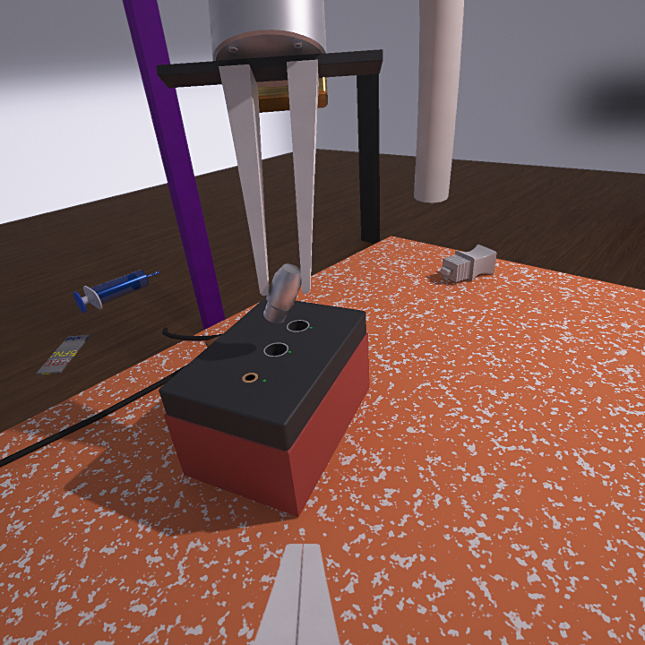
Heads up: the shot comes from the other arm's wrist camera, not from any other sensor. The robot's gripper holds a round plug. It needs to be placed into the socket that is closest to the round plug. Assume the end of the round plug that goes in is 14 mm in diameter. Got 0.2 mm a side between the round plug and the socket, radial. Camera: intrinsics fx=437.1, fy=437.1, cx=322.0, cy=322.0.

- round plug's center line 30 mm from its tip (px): (288,279)
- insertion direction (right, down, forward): [0.07, 0.86, 0.51]
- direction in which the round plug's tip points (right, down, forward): [-0.35, 0.78, 0.52]
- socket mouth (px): (276,349)

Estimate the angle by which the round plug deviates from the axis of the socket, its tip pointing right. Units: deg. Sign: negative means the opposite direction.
-24
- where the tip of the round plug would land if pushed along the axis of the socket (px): (277,346)
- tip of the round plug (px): (273,319)

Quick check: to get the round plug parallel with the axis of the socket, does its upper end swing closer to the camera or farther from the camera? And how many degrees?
farther, 8°

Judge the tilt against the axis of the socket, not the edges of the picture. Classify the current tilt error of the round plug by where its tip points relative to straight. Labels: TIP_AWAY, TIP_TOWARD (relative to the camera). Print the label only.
TIP_AWAY
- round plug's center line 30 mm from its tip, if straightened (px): (266,275)

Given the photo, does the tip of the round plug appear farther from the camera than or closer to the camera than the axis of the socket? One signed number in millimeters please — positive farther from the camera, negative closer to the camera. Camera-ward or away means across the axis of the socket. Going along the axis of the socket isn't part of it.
+3.2

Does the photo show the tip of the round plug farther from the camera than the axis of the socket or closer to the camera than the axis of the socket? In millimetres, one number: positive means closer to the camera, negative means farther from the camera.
-3.2
